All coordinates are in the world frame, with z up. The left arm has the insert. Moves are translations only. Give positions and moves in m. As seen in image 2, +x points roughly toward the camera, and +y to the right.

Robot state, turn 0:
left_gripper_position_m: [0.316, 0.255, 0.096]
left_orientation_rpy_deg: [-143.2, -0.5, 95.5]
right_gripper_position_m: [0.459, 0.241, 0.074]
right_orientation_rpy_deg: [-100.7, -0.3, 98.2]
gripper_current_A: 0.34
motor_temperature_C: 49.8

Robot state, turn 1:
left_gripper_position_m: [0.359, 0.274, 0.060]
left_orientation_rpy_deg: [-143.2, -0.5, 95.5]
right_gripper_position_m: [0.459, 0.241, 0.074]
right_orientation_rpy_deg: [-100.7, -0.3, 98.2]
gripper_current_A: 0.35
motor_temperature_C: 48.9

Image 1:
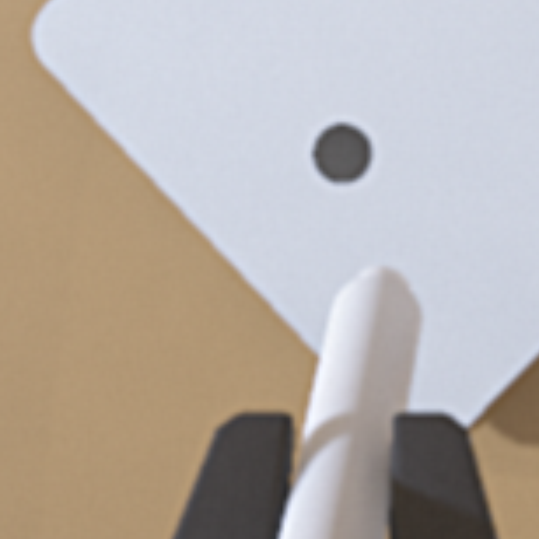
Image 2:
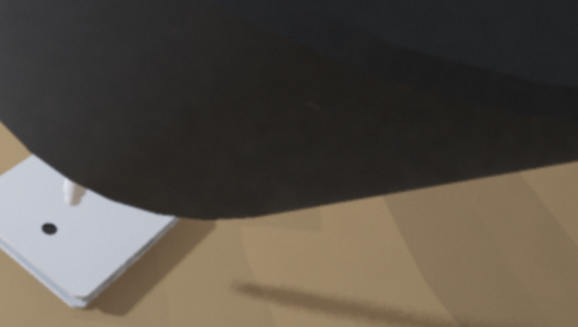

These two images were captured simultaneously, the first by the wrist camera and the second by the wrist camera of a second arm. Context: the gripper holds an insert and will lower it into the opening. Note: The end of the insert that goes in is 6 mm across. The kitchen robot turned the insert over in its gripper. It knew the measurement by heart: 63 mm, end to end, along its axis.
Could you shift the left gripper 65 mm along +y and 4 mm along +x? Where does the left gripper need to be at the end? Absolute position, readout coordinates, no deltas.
[0.363, 0.339, 0.060]
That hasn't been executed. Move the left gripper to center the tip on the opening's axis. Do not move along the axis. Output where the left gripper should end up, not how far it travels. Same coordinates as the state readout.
[0.350, 0.268, 0.060]
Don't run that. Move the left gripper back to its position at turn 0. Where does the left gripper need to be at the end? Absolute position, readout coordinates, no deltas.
[0.316, 0.255, 0.096]
